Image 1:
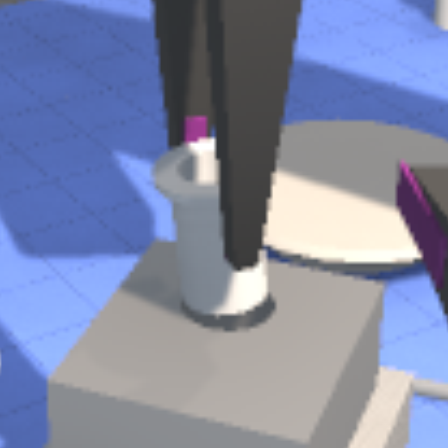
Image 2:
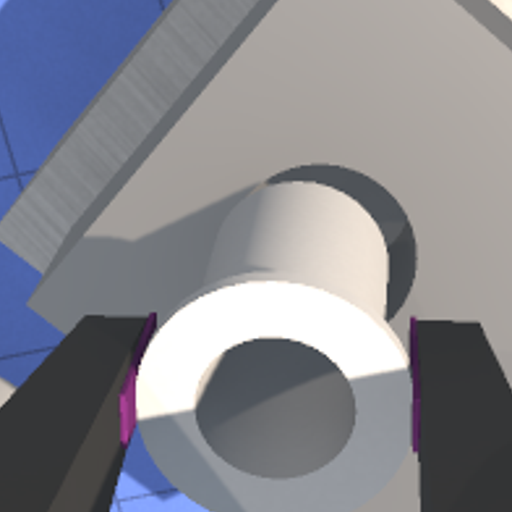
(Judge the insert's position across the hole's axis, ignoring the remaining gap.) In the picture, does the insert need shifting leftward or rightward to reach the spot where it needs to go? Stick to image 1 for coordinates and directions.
It needs shifting rightward.

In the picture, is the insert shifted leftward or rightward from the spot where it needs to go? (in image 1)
It's shifted leftward.

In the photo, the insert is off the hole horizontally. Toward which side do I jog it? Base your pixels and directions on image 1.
The right side

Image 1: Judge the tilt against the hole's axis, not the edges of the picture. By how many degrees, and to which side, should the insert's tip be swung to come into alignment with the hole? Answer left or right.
6 degrees, left

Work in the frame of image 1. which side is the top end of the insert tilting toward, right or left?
left

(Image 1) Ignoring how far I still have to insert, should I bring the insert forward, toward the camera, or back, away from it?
I should bring it forward.

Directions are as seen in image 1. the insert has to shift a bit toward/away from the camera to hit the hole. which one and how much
toward, 1.9 mm

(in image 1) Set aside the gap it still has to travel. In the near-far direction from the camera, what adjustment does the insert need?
Move it nearer the camera.
